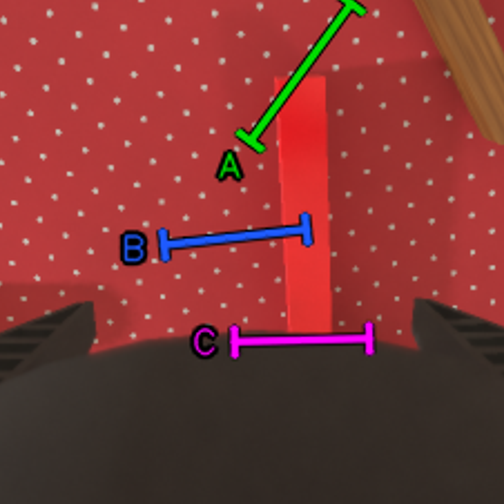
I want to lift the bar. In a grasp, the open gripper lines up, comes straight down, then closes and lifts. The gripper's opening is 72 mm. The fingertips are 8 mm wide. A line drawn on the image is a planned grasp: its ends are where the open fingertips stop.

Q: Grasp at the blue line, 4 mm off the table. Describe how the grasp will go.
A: A finger hits the bar on the way in.
